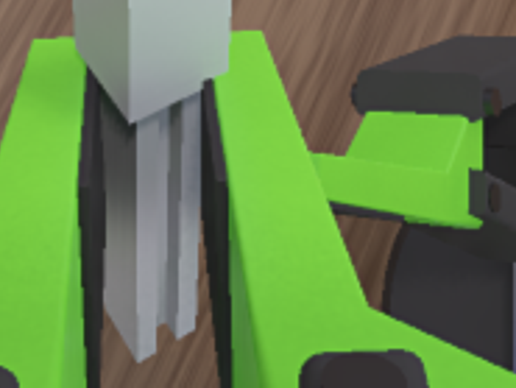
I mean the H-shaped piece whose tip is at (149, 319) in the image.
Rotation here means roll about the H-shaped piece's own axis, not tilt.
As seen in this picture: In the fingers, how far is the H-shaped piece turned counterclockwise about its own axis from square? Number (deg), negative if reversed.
29
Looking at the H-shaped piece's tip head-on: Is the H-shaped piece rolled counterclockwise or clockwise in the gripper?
clockwise
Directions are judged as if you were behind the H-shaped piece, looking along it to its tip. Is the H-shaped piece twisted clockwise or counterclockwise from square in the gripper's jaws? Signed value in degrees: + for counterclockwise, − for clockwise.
29
